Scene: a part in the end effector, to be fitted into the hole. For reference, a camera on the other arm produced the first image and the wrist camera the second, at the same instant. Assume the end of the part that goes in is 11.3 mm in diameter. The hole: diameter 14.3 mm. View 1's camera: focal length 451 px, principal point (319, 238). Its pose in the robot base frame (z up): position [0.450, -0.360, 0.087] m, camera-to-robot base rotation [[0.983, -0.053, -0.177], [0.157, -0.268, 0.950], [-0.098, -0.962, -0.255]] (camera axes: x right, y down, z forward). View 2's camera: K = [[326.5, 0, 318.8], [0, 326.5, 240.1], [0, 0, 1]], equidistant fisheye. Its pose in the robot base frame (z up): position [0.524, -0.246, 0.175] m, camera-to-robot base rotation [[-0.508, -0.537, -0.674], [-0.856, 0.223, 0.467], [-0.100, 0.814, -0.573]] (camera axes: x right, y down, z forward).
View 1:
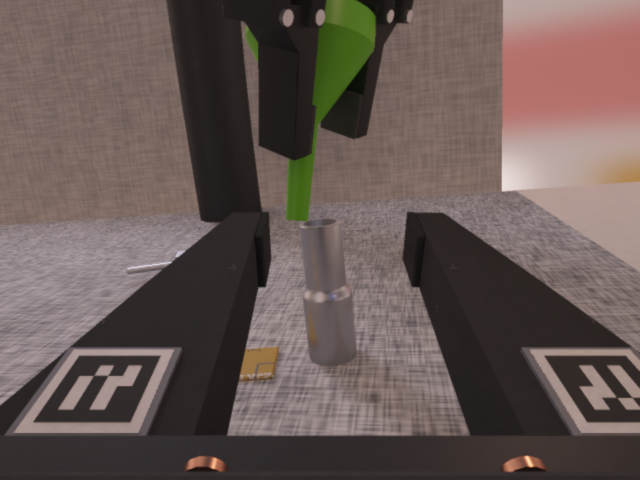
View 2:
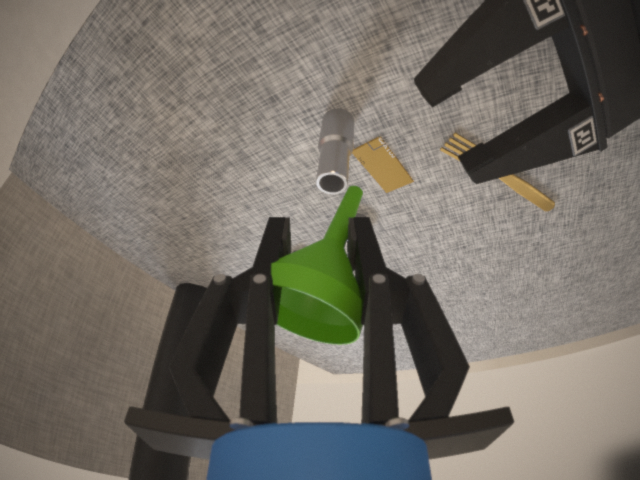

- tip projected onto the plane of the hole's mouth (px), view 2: (355, 186)
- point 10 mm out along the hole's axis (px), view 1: (317, 199)
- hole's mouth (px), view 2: (331, 183)
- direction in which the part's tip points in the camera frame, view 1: [-0.08, 0.99, 0.08]
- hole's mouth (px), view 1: (319, 222)

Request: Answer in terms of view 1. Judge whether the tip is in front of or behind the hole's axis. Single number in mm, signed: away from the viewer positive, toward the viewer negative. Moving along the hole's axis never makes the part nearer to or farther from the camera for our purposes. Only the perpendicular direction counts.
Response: -9

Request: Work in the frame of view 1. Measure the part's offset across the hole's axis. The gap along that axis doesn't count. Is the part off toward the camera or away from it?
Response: toward

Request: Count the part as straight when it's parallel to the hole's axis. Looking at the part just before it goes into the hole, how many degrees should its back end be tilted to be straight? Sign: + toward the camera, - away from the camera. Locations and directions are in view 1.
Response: +10°

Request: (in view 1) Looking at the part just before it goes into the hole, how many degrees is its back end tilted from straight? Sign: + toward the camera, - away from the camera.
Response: -10°
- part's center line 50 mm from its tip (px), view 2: (325, 263)
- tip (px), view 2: (355, 191)

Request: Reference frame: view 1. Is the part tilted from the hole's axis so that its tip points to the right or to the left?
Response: left

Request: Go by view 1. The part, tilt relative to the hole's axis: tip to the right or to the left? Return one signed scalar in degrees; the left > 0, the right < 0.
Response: 11
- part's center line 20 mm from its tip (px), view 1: (300, 170)
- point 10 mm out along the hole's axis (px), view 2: (330, 196)
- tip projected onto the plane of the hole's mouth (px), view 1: (297, 229)
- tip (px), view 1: (296, 220)
